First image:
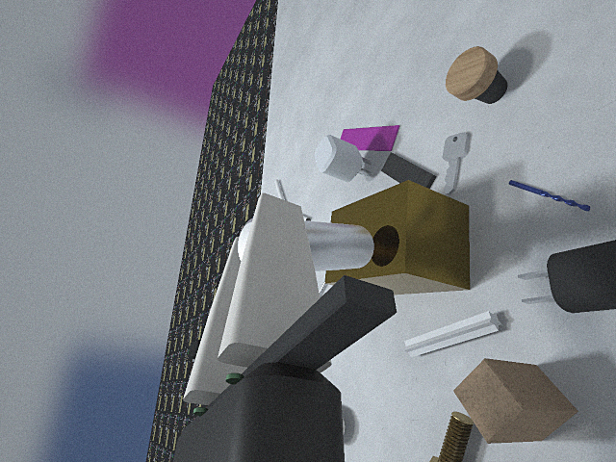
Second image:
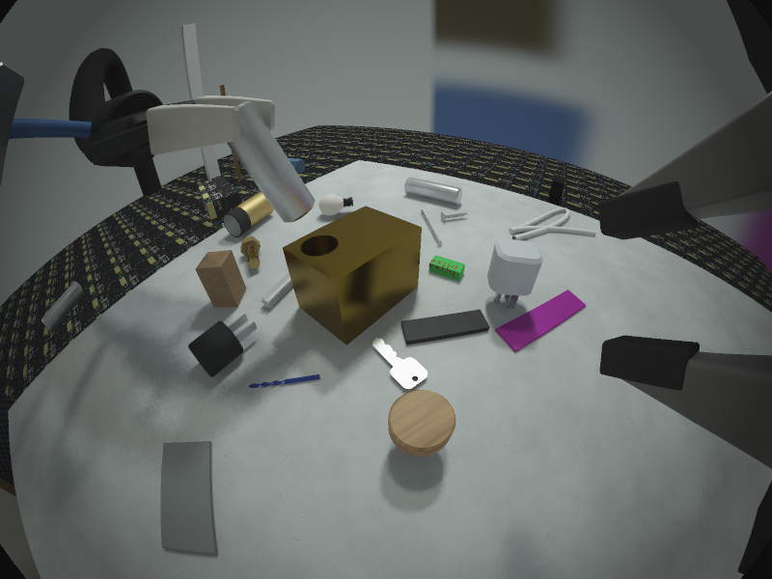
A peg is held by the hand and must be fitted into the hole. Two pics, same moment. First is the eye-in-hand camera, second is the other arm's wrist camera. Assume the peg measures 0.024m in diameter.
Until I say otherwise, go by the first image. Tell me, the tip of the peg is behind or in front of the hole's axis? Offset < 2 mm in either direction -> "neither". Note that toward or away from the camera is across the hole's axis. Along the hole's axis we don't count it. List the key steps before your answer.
The first image: tip at (356, 246), hole at (384, 245)
The second image: tip at (300, 212), hole at (319, 245)
Let g be the gap along the axis, d the offset away from the first image's camera, and s the offset downward in the first image
s ≈ 4.9 mm
In the first image it looks 14.0 mm out along the axis: 0.77 g + 0.64 d - 0.01 s = 14.0
In the second image it looks -8.3 mm across the axis (right is positive): 0.97 d - 0.22 s = -8.3
Solving: g = 24.4 mm, d = -7.4 mm
=> in front
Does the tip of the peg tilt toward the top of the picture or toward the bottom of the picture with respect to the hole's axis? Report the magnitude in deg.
up, 8 degrees
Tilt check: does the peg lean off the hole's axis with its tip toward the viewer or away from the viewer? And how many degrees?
away, 22 degrees
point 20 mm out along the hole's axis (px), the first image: (358, 238)
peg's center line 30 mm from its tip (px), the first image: (323, 246)
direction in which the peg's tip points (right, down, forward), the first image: [0.65, 0.04, 0.76]
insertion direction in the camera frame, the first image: [0.85, 0.24, 0.47]
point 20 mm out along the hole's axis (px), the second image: (314, 218)
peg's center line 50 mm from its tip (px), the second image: (255, 146)
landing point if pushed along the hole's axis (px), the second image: (306, 245)
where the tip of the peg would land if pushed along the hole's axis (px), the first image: (389, 255)
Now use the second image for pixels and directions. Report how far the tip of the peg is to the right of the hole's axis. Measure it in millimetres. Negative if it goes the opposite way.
-8.2
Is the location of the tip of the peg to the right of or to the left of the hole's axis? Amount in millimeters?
left, 8.2 mm
